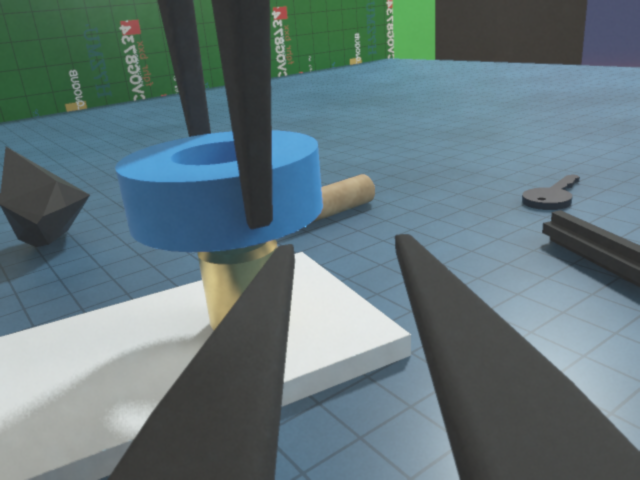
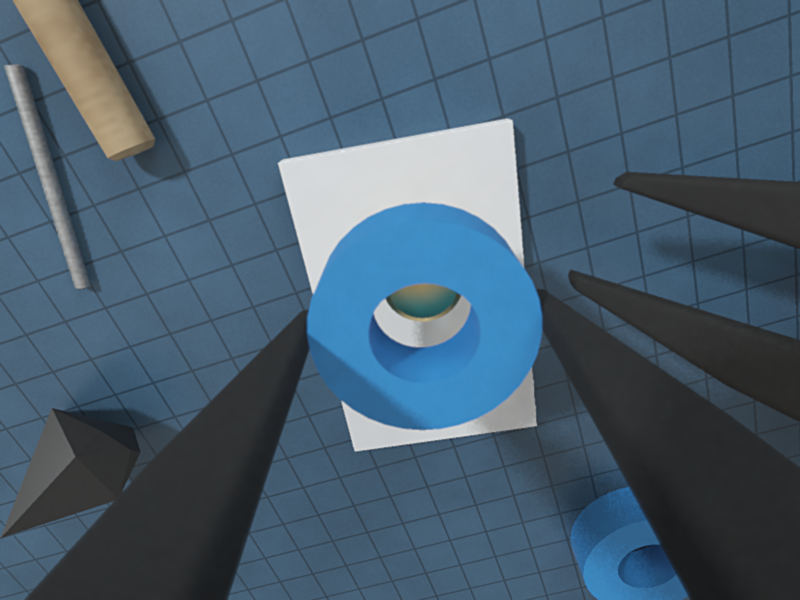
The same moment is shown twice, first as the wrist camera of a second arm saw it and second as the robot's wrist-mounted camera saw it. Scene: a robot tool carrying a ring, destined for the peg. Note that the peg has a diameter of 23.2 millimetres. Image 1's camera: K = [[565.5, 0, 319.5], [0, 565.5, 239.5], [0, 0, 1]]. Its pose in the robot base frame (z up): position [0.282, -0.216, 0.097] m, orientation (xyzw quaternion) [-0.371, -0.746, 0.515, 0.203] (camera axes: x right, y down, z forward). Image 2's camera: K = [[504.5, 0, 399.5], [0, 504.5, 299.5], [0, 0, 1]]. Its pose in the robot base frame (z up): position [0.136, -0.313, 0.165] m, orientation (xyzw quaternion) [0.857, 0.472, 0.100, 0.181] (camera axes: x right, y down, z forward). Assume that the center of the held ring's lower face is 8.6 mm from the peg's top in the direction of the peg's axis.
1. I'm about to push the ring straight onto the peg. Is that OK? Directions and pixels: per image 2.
Not yet. Shift the ring 1.1 mm toward the viewer. Then push it straight on.
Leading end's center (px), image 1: (228, 213)
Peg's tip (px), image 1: (236, 241)
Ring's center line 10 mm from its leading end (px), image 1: (222, 179)
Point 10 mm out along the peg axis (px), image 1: (231, 208)
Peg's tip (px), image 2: (423, 287)
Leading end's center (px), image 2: (421, 303)
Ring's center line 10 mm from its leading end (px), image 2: (423, 320)
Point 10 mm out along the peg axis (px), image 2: (424, 302)
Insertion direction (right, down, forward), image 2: [0.00, -0.41, 0.91]
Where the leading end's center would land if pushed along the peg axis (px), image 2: (420, 291)
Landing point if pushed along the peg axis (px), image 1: (232, 240)
